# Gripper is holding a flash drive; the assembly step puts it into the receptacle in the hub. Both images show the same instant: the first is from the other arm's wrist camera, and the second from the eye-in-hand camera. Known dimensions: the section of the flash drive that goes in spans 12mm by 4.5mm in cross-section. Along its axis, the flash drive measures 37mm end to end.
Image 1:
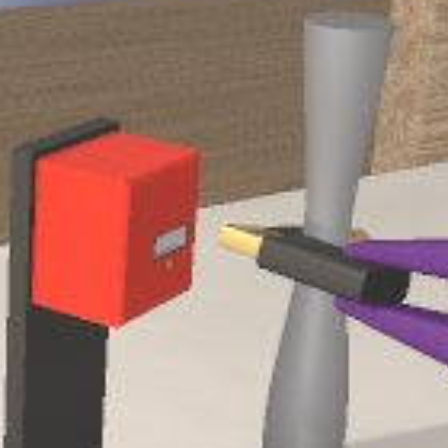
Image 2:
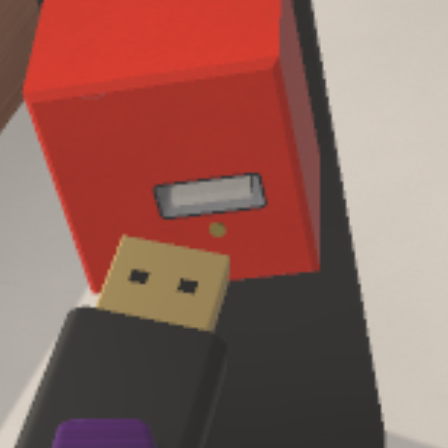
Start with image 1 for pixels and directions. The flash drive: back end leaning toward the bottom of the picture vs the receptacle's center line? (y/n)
Yes

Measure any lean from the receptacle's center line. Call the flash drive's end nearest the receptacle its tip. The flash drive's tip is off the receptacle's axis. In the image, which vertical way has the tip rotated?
Up
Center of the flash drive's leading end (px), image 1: (236, 234)
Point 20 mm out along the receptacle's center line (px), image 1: (252, 263)
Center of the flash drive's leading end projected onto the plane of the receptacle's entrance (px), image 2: (185, 159)
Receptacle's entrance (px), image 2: (209, 196)
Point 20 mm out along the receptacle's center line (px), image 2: (200, 316)
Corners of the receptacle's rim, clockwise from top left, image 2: (155, 187), (257, 174), (264, 205), (163, 217)

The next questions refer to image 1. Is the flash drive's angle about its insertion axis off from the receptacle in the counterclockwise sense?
No.

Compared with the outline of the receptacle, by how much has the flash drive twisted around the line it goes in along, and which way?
Clockwise, 14°.
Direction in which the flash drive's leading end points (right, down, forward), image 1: [-0.65, -0.30, 0.70]
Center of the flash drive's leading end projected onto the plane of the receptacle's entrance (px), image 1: (168, 217)
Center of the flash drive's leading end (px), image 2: (175, 258)
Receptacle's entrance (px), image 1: (170, 241)
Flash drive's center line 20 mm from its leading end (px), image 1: (314, 261)

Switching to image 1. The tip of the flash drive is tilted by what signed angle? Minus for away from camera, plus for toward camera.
-10°

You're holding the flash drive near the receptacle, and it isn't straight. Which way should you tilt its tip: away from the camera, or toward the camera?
toward

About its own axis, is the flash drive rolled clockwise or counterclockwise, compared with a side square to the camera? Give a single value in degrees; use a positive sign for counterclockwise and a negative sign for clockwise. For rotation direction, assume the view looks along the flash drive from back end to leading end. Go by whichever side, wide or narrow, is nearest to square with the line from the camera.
11

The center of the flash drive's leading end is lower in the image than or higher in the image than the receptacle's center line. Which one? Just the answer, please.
Higher

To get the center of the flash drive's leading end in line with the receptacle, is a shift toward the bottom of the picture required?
Yes
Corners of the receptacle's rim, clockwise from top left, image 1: (156, 238), (186, 224), (185, 244), (154, 259)

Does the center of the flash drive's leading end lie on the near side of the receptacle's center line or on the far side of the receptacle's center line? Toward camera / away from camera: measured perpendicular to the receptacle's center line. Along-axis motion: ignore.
Near side

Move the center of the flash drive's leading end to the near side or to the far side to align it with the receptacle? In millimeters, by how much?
Far side, 4 mm
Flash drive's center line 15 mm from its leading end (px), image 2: (140, 361)
